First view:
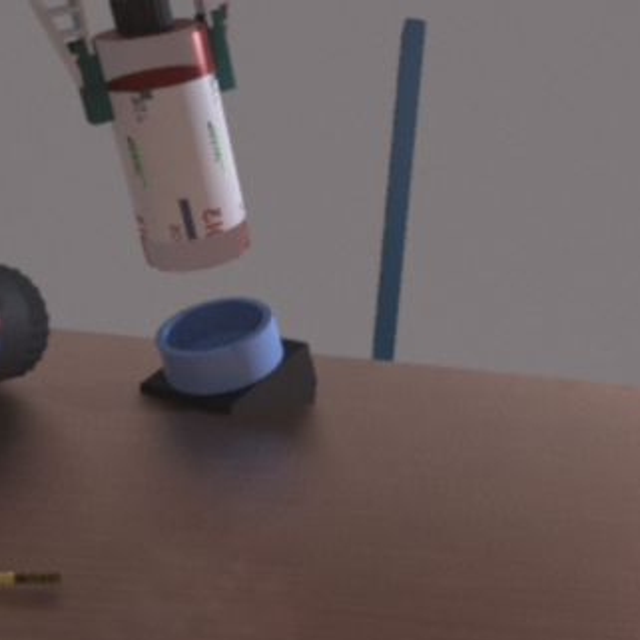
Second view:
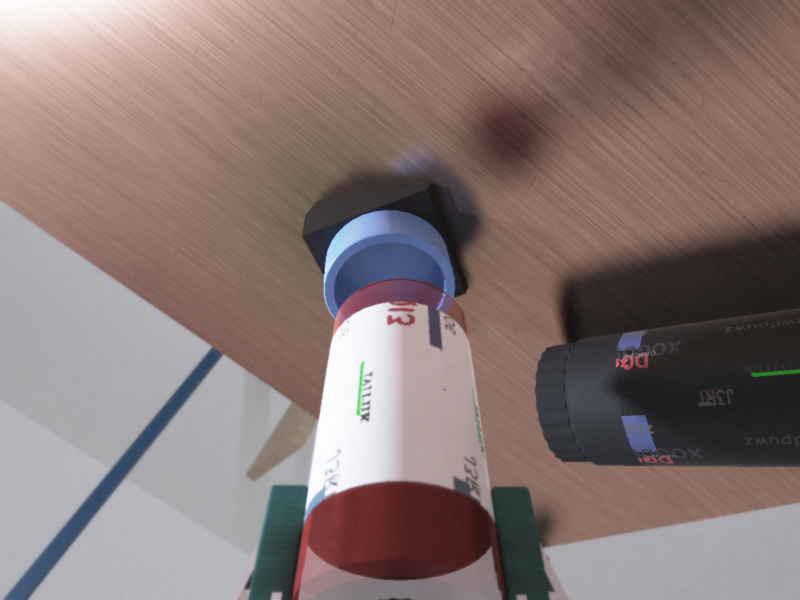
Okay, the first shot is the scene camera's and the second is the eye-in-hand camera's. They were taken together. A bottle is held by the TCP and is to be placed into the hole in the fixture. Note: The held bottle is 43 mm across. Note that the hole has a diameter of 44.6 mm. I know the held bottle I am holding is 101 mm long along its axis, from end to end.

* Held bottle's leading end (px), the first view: (199, 254)
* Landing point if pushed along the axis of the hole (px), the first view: (222, 334)
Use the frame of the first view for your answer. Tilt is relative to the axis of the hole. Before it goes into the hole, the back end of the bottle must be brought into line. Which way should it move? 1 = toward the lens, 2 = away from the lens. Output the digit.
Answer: 1
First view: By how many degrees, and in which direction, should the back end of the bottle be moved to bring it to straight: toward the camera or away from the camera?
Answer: 4.4°, toward the camera
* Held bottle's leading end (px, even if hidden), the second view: (400, 327)
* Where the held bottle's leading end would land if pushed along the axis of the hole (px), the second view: (393, 267)
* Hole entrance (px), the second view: (390, 291)
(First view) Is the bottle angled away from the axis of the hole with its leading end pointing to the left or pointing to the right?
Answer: Left
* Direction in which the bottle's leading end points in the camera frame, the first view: [0.11, 0.85, 0.51]
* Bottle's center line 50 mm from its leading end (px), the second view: (399, 457)
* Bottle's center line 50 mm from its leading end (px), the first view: (170, 132)
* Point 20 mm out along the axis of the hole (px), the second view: (392, 321)
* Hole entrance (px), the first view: (213, 325)
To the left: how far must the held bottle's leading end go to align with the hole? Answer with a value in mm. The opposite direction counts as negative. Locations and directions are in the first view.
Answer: 2.7
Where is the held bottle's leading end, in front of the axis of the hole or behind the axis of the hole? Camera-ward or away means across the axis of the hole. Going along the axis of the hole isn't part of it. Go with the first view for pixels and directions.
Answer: In front
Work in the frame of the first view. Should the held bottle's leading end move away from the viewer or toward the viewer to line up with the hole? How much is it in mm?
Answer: Away, 11.0 mm
